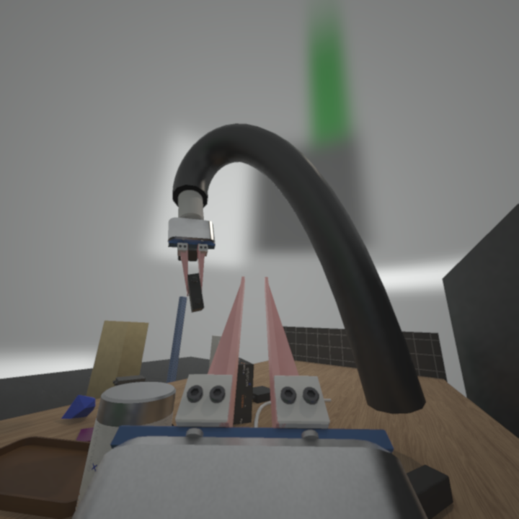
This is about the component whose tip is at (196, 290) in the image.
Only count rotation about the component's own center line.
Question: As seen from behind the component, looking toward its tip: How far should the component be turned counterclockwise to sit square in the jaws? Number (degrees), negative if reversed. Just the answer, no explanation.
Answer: 8.1
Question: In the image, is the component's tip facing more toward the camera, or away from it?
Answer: toward
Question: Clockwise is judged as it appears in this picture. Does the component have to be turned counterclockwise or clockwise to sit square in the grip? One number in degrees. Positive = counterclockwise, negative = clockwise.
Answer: -8.1
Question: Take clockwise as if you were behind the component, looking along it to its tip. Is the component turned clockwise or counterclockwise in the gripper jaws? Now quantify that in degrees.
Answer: clockwise, 8.1°
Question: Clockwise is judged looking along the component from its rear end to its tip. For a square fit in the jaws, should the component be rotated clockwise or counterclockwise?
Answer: counterclockwise
